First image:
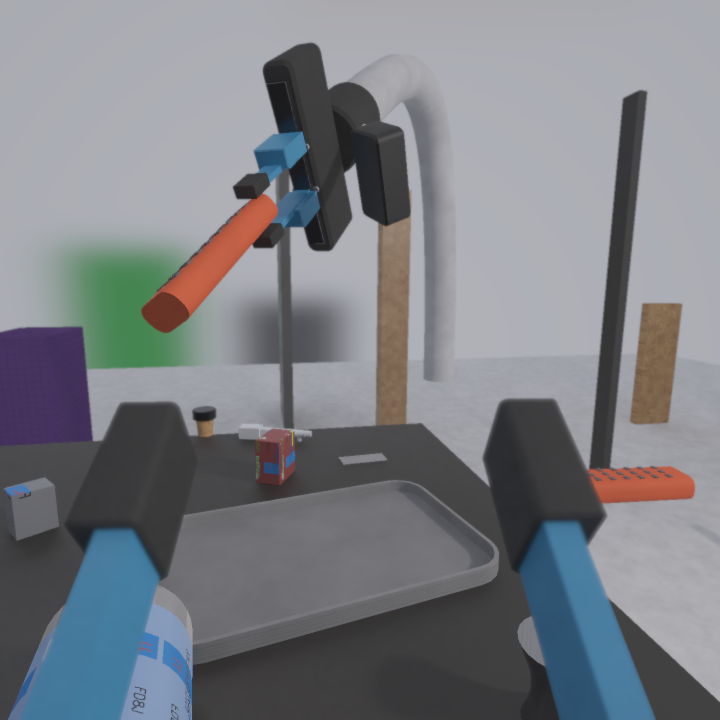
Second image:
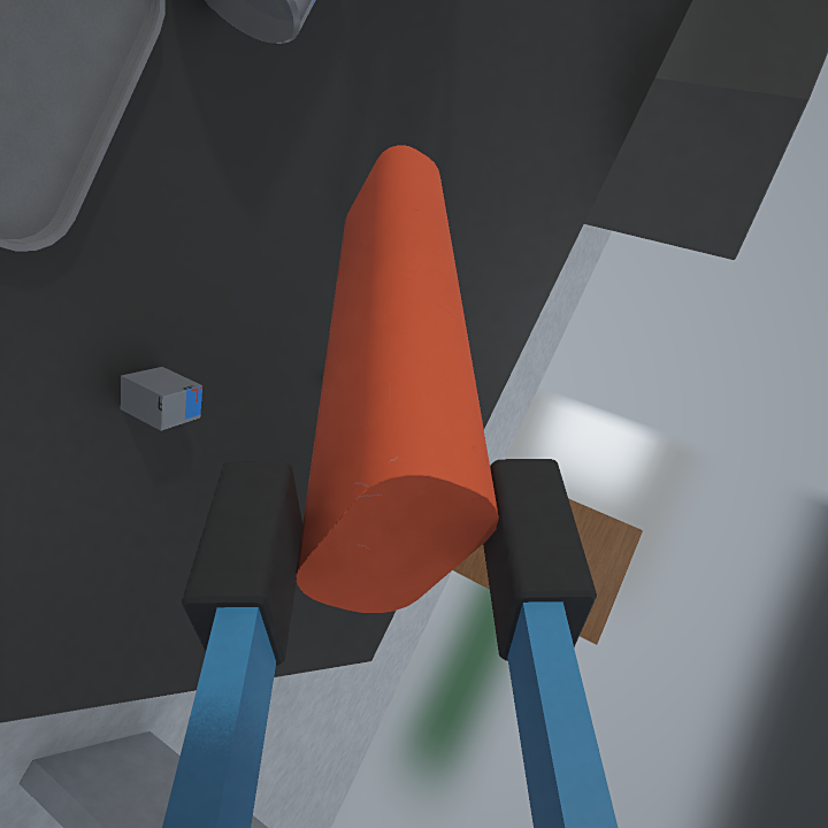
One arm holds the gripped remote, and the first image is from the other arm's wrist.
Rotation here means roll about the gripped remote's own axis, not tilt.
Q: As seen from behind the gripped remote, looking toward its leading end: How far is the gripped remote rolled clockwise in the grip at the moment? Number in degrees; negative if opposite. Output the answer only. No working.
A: 30

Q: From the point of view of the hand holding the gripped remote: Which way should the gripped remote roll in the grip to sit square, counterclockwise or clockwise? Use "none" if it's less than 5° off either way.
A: Counterclockwise

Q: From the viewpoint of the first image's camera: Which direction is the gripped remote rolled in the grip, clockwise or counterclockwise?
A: Counterclockwise

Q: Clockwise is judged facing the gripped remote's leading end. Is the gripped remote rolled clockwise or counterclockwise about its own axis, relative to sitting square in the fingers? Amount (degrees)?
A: 30° counterclockwise
